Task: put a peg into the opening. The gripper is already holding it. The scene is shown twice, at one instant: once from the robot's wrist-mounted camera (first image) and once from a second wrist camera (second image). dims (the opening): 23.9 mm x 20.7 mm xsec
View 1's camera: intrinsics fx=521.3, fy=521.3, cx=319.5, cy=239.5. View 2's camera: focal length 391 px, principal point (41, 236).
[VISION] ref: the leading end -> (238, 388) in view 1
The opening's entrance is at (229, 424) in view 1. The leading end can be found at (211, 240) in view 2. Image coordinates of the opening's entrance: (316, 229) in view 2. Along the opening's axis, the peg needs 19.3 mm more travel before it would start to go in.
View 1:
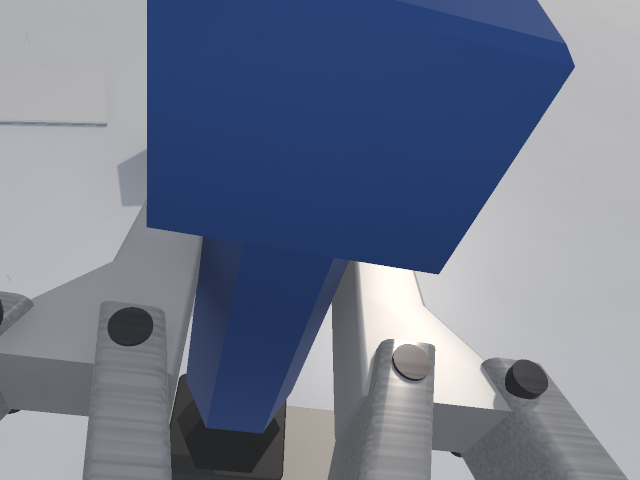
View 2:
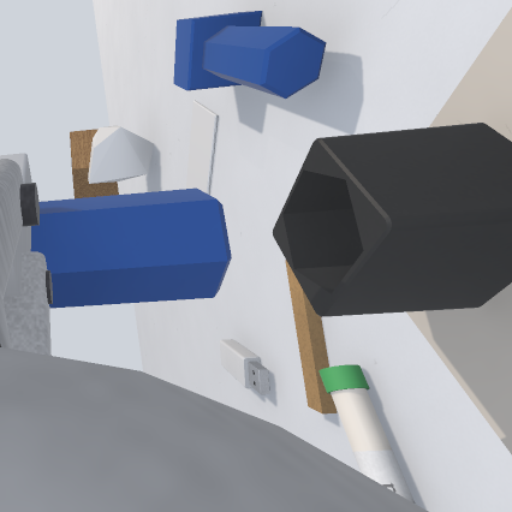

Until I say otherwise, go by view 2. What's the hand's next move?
It's lined up and straight, so guide it straight in.
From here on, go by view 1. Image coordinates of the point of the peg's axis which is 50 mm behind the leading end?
(286, 218)
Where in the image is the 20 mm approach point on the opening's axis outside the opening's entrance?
(240, 383)
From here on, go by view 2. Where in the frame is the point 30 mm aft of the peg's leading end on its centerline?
(54, 252)
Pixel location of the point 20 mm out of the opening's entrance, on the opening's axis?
(206, 238)
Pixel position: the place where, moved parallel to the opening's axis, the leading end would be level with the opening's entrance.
(318, 232)
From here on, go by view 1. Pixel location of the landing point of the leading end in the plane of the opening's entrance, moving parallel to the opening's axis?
(228, 426)
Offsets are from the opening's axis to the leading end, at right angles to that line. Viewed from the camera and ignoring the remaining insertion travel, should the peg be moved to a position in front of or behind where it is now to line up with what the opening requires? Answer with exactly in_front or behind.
behind
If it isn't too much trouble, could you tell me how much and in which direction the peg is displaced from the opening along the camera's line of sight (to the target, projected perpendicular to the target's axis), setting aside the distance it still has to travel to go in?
0.6 mm toward the camera
